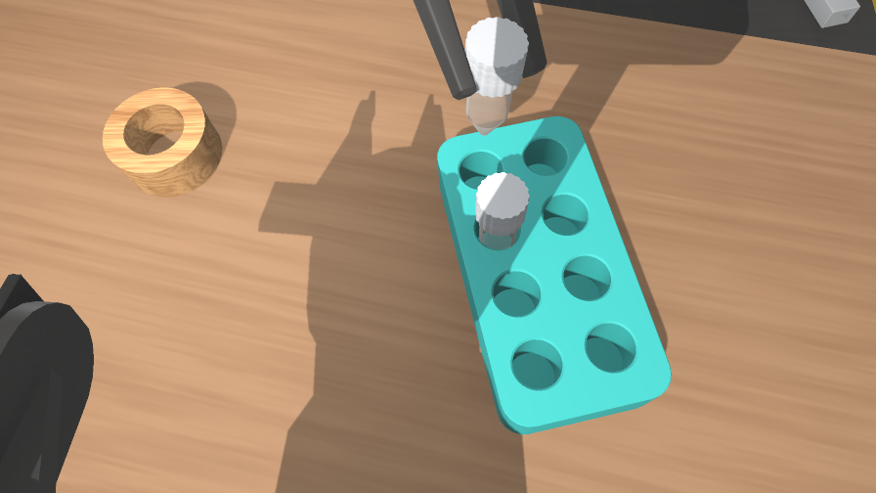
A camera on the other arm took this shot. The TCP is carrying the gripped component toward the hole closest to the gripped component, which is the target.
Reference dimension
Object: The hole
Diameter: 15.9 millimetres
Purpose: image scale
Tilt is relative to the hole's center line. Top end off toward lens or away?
toward

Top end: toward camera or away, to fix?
away

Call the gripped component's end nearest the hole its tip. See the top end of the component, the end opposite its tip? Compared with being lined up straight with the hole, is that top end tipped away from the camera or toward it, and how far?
Toward the camera, 2 degrees.

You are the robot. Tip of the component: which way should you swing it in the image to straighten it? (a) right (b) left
a

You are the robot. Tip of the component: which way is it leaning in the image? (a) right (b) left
b
